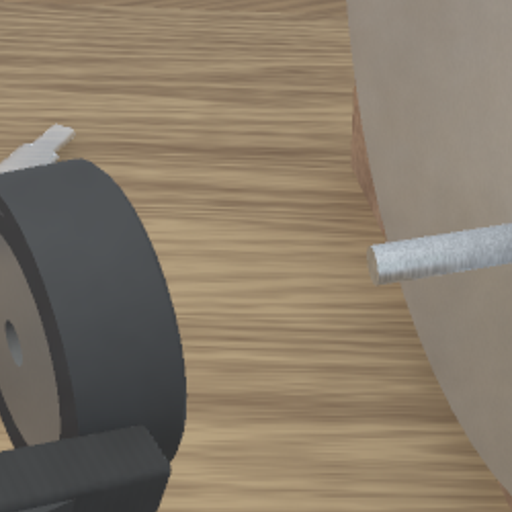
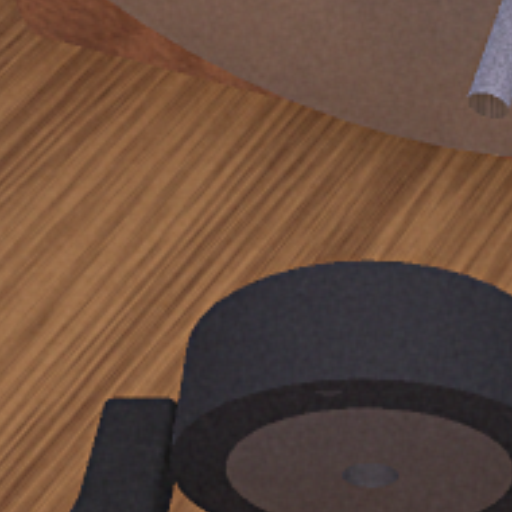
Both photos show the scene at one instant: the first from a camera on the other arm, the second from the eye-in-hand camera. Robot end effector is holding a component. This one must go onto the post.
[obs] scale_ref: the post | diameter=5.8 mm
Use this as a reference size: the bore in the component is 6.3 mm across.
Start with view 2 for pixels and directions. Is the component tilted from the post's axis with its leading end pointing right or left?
left

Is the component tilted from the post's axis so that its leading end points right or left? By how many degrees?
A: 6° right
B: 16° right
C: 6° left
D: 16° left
D

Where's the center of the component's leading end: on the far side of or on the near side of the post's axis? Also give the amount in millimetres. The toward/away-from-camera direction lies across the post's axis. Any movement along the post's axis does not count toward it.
5 mm to the far side

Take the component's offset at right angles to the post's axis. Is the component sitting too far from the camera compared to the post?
Yes

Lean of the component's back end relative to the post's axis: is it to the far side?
no

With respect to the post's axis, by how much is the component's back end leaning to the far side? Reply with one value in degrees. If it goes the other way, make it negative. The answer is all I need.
-11
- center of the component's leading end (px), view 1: (116, 314)
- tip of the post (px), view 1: (372, 265)
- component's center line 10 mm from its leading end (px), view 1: (45, 334)
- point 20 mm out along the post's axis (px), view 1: (232, 288)
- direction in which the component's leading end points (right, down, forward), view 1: [0.80, -0.22, 0.56]
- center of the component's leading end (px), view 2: (374, 360)
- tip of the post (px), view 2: (488, 105)
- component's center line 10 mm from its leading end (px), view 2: (371, 439)
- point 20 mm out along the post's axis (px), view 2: (442, 236)
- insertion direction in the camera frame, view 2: [0.31, -0.78, 0.54]
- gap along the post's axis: 36 mm
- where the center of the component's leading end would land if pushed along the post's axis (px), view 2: (461, 117)
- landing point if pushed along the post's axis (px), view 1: (364, 273)

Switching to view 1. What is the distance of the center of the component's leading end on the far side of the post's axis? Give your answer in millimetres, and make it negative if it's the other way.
6

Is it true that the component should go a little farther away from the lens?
No

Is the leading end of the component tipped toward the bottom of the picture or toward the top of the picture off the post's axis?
up

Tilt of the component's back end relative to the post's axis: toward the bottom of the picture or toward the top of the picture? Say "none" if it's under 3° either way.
down
